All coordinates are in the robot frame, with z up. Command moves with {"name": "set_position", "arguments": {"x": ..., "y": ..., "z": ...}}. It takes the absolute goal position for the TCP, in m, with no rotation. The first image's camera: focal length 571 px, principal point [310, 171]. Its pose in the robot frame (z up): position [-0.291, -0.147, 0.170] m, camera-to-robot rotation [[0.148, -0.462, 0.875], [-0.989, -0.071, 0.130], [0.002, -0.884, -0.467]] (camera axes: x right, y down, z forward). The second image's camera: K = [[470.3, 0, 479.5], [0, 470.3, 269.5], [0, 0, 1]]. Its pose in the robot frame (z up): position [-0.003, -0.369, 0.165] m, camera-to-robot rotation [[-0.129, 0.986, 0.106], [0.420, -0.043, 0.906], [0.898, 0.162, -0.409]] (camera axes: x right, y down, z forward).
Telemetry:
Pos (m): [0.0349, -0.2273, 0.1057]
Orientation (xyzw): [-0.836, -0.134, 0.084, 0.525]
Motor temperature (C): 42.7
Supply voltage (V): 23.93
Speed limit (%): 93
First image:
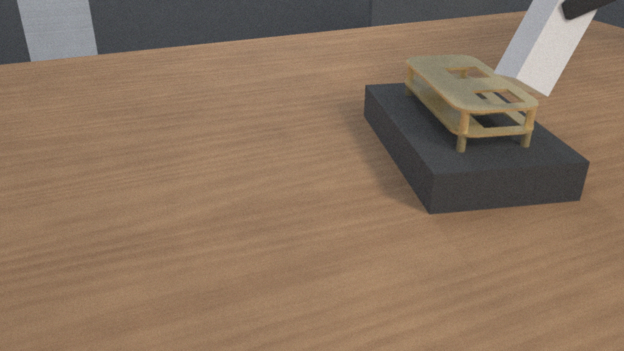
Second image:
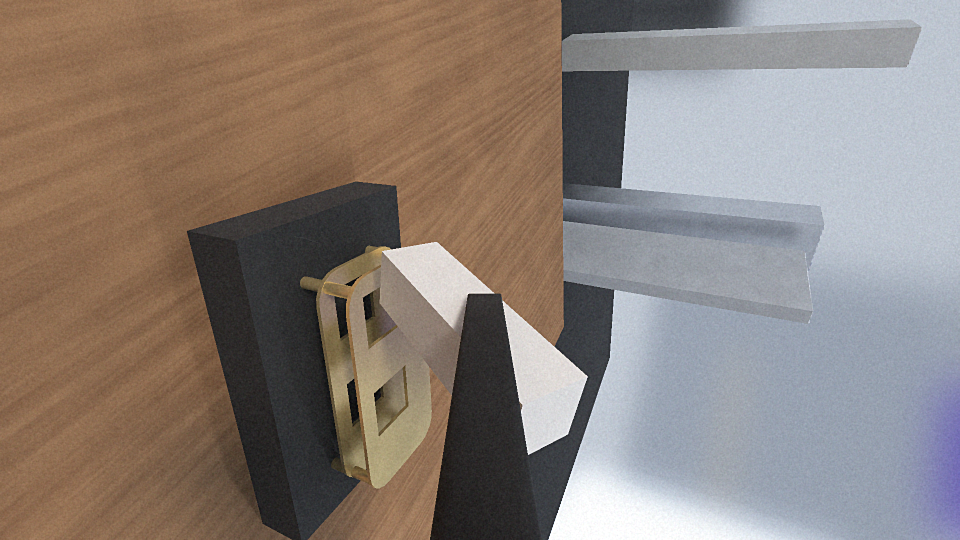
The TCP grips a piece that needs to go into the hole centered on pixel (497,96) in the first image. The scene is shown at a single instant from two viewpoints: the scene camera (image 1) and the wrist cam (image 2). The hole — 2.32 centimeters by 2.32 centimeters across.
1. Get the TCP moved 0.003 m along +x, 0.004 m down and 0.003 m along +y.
{"name": "set_position", "arguments": {"x": 0.0379, "y": -0.2243, "z": 0.1017}}
